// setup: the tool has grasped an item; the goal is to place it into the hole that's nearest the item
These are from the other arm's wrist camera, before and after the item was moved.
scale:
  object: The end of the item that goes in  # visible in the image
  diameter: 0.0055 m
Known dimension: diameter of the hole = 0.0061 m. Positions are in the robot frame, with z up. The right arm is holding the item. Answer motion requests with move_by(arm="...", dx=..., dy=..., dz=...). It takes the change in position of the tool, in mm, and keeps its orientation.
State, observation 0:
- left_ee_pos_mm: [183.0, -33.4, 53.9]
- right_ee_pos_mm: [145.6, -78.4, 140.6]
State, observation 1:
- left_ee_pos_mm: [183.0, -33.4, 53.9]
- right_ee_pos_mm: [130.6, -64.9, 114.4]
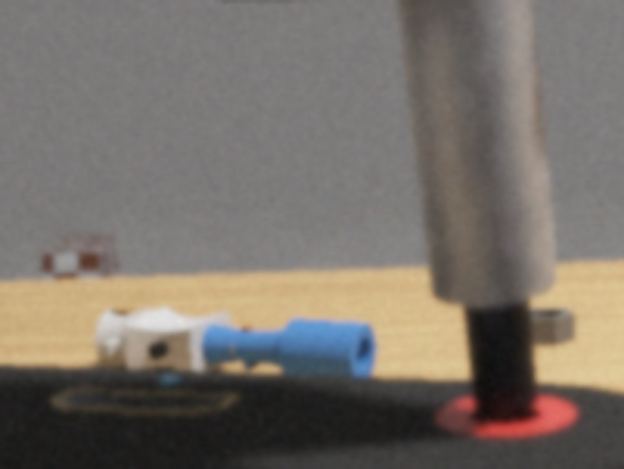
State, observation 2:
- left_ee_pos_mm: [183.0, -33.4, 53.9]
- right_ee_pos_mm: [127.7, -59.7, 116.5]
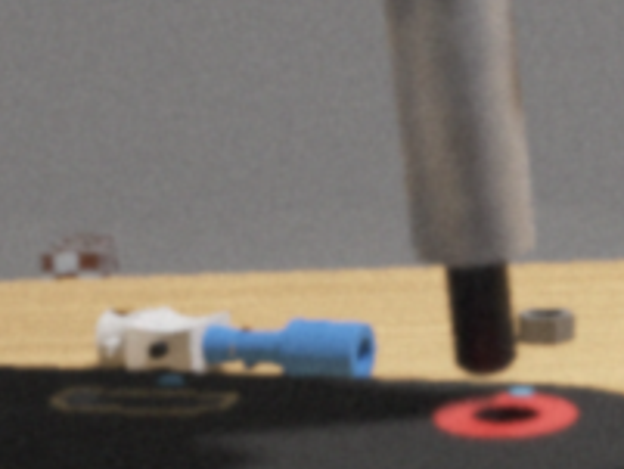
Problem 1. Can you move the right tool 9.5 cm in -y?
move_by(arm="right", dx=0.0, dy=-95.0, dz=0.0)
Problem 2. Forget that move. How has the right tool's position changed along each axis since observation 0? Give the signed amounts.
[-17.9, 18.7, -24.1]
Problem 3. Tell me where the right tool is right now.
[127.7, -59.7, 116.5]
